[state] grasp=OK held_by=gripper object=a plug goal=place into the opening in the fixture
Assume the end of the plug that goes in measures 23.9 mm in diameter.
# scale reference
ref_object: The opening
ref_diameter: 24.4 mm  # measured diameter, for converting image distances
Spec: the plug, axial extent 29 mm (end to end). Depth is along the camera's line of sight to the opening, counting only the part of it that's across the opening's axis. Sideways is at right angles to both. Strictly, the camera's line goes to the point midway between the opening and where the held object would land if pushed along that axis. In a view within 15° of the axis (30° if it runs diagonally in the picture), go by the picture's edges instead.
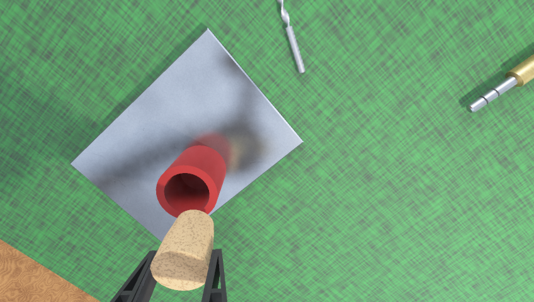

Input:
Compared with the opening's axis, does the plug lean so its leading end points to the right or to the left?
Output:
left
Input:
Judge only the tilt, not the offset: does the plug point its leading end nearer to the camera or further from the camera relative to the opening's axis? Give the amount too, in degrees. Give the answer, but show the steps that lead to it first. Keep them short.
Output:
Leading end at (195, 224)
20 mm back along its center line: (185, 254)
If it were straight, that would be at (184, 249)
The difference has a component of 4.8 px further from the camera
At about 1.8 px/mm, that's 4.8 / 1.8 = 2.7 mm
Its tail end leans asin(2.7 / 20) = 8° that way, so its leading end points nearer to the camera
Answer: nearer, 8 degrees
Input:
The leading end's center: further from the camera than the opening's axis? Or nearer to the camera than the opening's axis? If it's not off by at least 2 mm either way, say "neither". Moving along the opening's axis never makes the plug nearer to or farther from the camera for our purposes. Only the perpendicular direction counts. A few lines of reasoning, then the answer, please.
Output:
Leading end at (195, 224), opening at (186, 193)
Gap along the axis ≈ 7.1 mm
Pushed straight in, it lands at (198, 217)
Its miss has a component of 16.7 px further from the camera
Scale that way ≈ 1.6 px/mm
Offset = 16.7 / 1.6 = 10.4 mm
Answer: further
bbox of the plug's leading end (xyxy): [176, 209, 213, 237]
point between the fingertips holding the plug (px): (187, 257)
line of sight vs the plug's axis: 44 degrees
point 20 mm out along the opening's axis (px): (175, 213)
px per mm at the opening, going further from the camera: 1.6
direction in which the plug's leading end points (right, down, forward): [-0.02, -0.46, 0.89]
